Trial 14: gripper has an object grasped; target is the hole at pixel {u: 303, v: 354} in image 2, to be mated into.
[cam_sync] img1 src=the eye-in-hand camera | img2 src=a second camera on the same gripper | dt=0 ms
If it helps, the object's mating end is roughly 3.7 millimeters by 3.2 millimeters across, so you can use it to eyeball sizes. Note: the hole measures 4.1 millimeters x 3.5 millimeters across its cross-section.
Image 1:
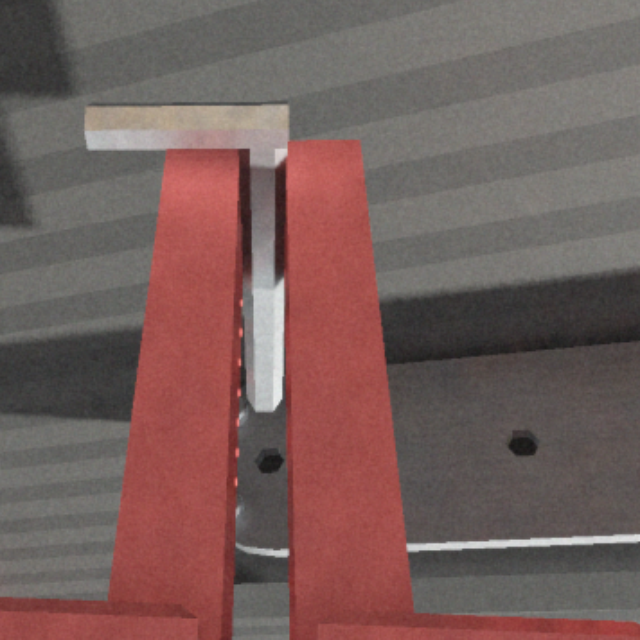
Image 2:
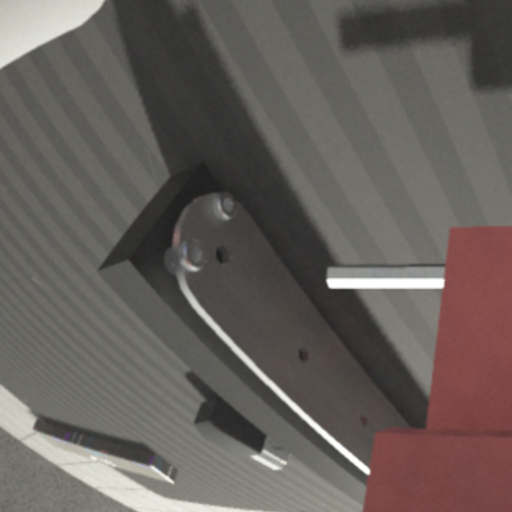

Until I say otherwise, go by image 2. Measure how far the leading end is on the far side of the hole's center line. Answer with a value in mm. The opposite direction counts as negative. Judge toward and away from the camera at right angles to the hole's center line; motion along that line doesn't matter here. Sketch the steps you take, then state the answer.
Image 2: leading end at (330, 276), hole at (303, 354)
Image 1: leading end at (264, 398), hole at (522, 442)
Let g be the gap along the axis, d the offset away from image 2's camera, and s the offset downward in image 2
s ≈ -13.7 mm
In image 2 it looks 5.7 mm out along the axis: 0.82 g + 0.57 d + 0.04 s = 5.7
In image 1 it looks -25.3 mm across the axis (right is positive): 0.62 d + 0.79 s = -25.3
Solving: g = 23.9 mm, d = -23.4 mm
Answer: -23.4

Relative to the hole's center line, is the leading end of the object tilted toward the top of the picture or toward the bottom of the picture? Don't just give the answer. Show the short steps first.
Leading end at (330, 276)
10 mm back along its center line: (389, 276)
If it were straight, that would be at (385, 265)
The difference has a component of 10.6 px toward the bottom of the picture
At about 6.5 px/mm, that's 10.6 / 6.5 = 1.6 mm
Its tail end leans asin(1.6 / 10) = 9° that way, so its leading end points toward the top of the picture
Answer: up

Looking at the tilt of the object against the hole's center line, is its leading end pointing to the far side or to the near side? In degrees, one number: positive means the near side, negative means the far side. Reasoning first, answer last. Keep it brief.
If it were straight, the object would be seen about 60° from end-on
It's seen about 68° from end-on
Its tail end leans 68 - 60 = 8° to the far side, so its leading end points to the near side
Answer: +8
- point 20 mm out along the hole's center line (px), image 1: (517, 345)
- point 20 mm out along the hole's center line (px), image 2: (381, 344)
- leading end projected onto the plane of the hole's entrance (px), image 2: (224, 297)
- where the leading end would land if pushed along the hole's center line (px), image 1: (308, 504)

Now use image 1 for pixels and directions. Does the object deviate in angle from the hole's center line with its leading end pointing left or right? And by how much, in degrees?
13 deg left

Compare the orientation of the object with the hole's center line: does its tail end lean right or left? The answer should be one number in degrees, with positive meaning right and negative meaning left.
+13
